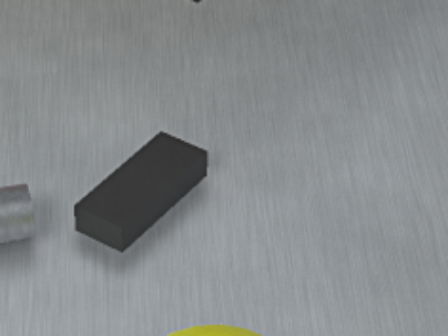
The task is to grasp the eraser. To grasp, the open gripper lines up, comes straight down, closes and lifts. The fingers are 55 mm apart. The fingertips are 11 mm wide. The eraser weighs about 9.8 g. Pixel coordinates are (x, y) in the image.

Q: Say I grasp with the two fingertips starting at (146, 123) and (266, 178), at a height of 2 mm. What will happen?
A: The fingers miss it, and close on air.
